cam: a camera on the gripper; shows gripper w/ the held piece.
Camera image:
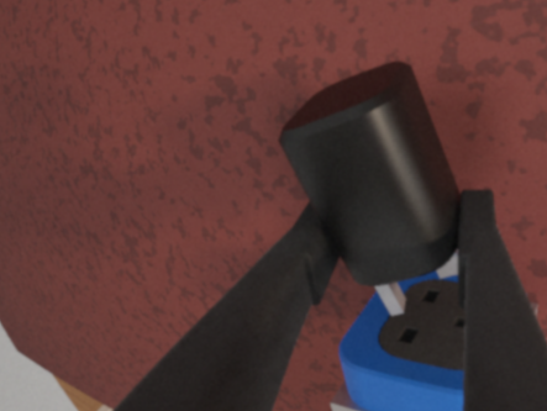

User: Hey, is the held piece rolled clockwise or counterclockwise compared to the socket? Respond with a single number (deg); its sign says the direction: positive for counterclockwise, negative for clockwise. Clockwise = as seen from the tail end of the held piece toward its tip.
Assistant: 15

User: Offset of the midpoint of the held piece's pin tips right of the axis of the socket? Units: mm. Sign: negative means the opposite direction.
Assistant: -4.4

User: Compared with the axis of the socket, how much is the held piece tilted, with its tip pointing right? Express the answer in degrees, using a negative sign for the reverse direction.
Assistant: 18

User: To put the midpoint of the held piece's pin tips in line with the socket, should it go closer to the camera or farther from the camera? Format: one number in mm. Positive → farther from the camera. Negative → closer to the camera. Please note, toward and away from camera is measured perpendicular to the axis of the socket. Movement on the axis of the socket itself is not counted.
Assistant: 0.2
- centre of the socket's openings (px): (446, 319)
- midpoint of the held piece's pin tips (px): (430, 278)
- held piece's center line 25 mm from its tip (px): (400, 214)
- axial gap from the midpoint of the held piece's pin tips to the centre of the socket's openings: 17.5 mm
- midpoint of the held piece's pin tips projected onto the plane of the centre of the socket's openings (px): (433, 320)
